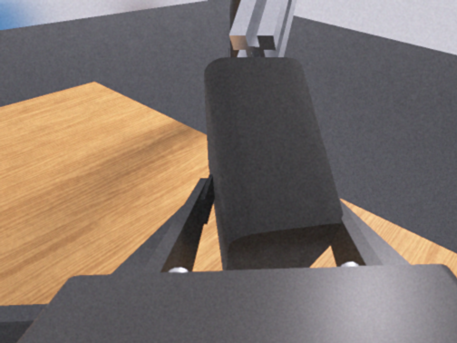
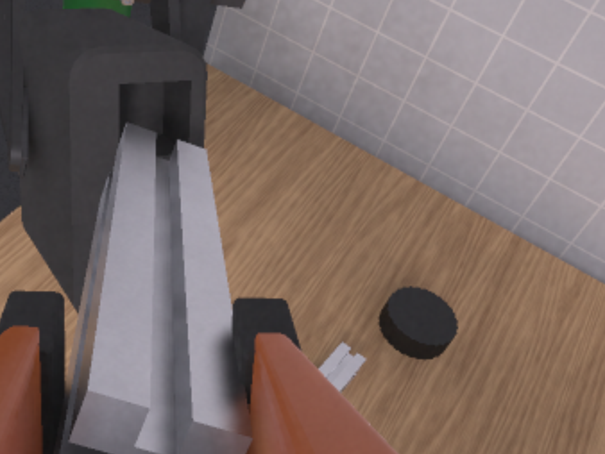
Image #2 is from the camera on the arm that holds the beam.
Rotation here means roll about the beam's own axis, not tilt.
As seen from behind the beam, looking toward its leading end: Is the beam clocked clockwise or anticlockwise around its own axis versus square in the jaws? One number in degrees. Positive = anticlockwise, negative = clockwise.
-17
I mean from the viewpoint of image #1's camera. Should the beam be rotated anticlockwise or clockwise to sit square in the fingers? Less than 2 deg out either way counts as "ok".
clockwise
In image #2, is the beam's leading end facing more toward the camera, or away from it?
away
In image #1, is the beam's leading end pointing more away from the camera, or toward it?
toward
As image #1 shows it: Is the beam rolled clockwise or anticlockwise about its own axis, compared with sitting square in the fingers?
anticlockwise
